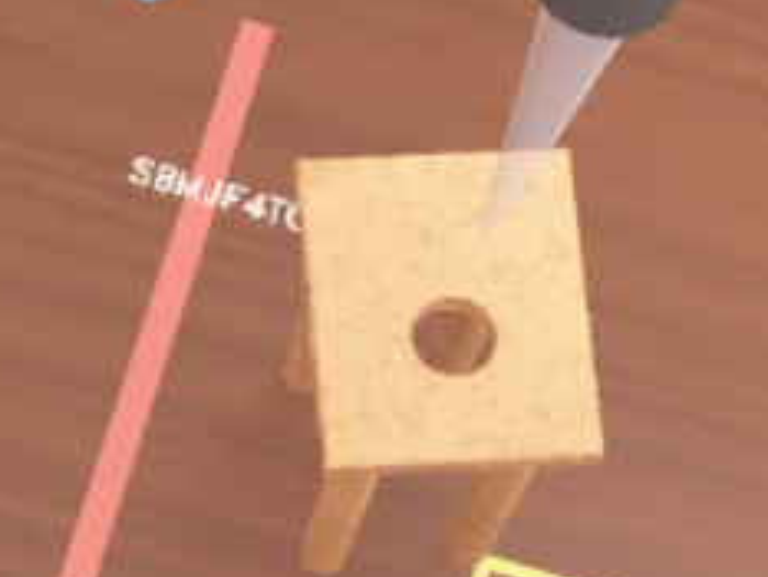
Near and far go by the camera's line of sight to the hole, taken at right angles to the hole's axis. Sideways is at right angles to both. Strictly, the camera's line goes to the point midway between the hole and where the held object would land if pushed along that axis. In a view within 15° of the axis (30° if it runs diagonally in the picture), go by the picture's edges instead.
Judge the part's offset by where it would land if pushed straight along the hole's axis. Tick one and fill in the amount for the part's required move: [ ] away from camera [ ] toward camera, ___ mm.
Away from camera, 4.0 mm
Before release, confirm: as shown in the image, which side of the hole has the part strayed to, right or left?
Left
